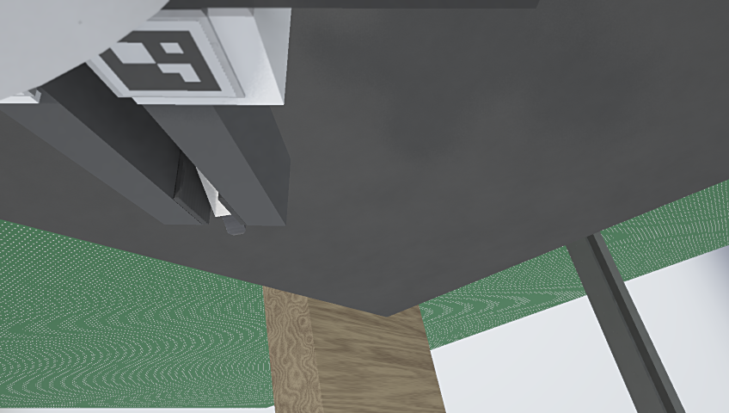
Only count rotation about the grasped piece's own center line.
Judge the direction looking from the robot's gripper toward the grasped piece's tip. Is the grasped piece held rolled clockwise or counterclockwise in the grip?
counterclockwise

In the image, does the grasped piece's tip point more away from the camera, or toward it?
away

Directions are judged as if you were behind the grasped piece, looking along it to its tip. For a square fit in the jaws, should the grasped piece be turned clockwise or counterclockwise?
clockwise
